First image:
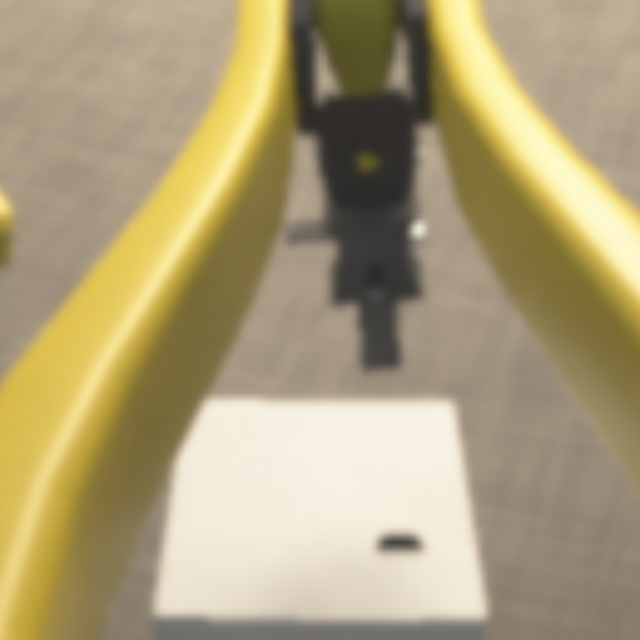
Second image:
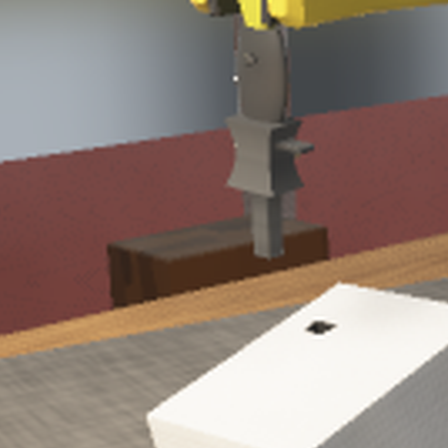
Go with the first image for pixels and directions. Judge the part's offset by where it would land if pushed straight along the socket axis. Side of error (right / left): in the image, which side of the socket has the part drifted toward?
Left

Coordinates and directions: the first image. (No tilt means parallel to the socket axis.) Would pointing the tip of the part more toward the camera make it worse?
No

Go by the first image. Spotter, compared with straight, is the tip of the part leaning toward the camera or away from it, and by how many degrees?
Away from the camera, 11°

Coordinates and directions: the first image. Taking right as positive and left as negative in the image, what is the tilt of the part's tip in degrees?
4°

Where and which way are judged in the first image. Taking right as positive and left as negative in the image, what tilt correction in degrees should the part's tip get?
-4°

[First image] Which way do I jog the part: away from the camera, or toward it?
toward

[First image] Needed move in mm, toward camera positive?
9 mm

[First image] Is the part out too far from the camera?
Yes
